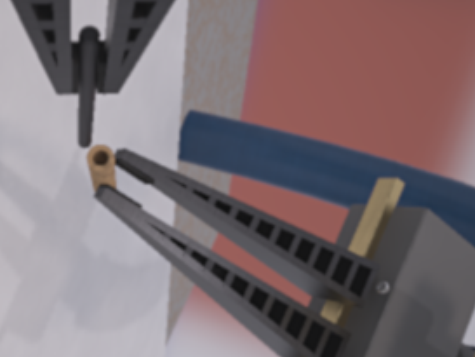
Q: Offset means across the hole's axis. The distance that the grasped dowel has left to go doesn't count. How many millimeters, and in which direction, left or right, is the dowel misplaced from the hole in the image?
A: 4.0 mm, left
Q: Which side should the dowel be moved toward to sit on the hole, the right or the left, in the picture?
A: right
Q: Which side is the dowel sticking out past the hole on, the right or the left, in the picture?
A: left
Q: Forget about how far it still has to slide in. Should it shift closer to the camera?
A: Yes
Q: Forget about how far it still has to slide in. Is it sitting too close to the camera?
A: No
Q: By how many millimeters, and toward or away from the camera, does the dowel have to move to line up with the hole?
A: 4.7 mm toward the camera.
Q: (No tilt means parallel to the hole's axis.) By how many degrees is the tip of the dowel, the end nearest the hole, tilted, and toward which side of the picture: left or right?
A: 5° to the left
